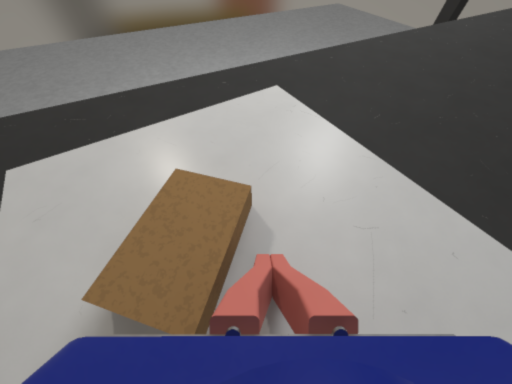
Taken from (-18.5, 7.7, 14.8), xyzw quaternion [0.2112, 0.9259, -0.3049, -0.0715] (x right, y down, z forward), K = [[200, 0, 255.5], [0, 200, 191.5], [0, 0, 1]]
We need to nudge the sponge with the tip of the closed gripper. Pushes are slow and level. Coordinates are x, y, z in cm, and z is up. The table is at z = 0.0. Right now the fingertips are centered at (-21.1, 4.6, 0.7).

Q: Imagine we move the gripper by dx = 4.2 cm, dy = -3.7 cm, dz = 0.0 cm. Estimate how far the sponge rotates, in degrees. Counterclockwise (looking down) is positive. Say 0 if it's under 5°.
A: 0
